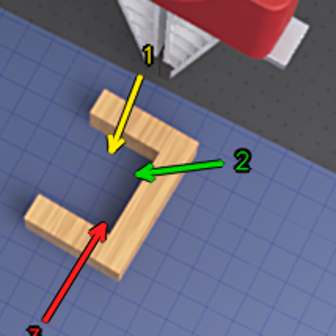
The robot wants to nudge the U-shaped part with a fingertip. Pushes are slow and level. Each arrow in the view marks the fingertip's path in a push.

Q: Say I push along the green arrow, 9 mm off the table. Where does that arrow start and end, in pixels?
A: From (220, 163) to (138, 174)

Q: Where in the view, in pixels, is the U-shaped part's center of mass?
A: (122, 192)

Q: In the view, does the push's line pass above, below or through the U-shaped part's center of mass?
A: Above it

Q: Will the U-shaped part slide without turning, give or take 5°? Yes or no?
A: No
